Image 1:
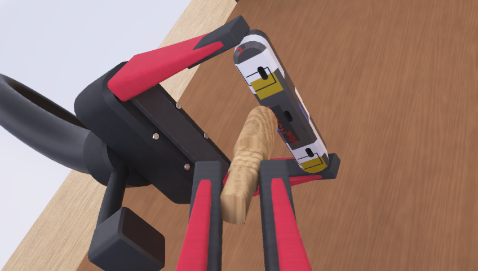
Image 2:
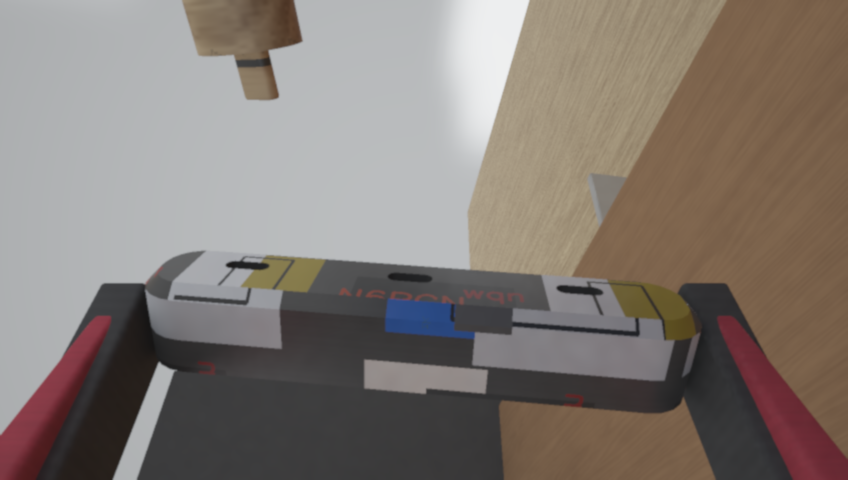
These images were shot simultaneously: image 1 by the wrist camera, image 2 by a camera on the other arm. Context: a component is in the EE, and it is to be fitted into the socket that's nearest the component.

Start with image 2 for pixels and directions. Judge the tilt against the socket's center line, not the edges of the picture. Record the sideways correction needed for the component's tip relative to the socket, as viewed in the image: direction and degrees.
Left, 11°
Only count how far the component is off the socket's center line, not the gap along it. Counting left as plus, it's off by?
-4.4 mm
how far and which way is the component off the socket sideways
4.4 mm right
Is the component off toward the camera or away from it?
toward
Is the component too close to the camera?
Yes.
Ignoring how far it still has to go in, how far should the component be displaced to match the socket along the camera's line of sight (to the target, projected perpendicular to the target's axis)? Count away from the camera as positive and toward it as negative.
+2.2 mm
